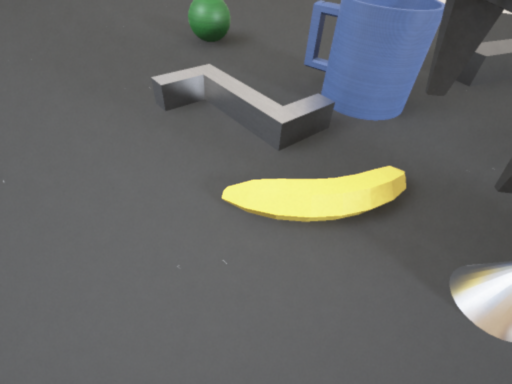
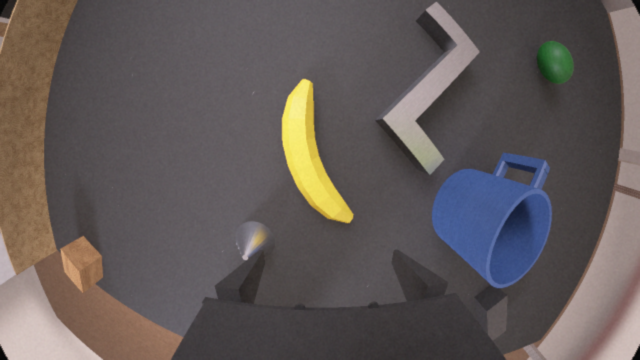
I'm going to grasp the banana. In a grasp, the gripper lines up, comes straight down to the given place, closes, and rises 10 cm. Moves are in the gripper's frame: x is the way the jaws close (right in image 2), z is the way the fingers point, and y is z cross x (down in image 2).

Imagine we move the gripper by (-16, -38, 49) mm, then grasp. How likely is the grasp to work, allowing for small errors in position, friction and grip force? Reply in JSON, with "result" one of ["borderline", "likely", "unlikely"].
{"result": "likely"}
